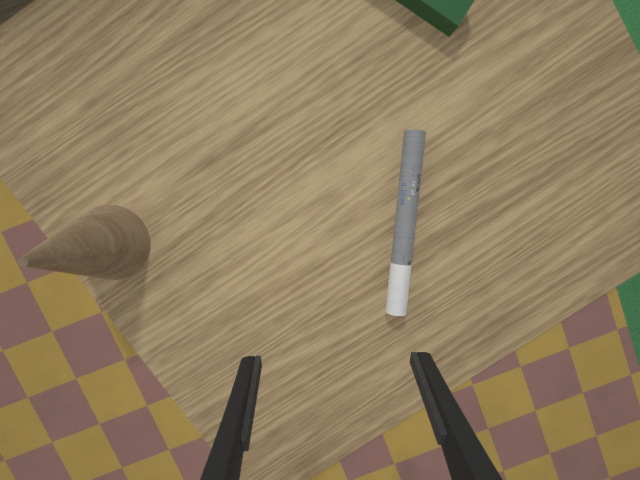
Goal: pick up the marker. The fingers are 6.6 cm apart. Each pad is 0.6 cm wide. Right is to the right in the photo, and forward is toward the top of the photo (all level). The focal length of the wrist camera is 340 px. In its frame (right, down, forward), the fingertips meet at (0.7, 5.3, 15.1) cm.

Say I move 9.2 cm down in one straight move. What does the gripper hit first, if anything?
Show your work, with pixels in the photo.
Path of the gripper's tip: (336, 358) to (326, 298)
Height above the table: 12.5 cm to 3.2 cm
Nothing is in the way.
Answer: Nothing
